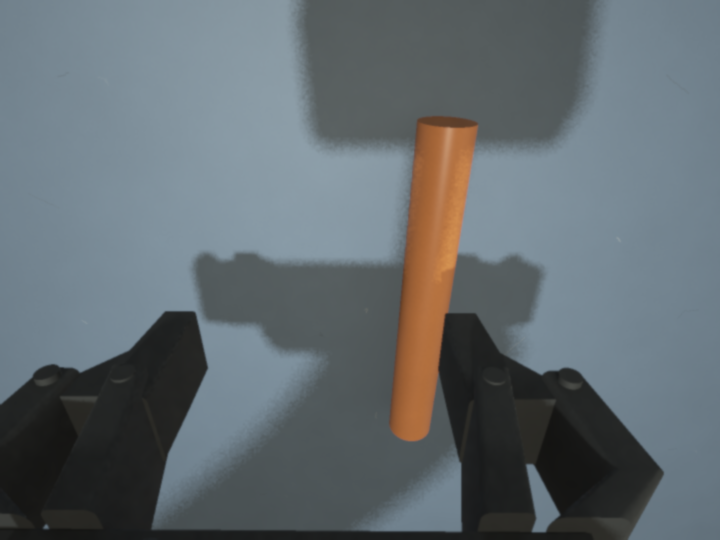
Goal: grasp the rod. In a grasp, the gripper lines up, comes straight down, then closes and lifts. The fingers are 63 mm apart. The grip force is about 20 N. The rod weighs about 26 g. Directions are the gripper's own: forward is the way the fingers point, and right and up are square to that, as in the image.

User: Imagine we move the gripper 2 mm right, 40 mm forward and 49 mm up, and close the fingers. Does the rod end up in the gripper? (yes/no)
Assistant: no

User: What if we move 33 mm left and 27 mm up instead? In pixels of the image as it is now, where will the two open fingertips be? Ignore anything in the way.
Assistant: [39, 247] and [310, 249]
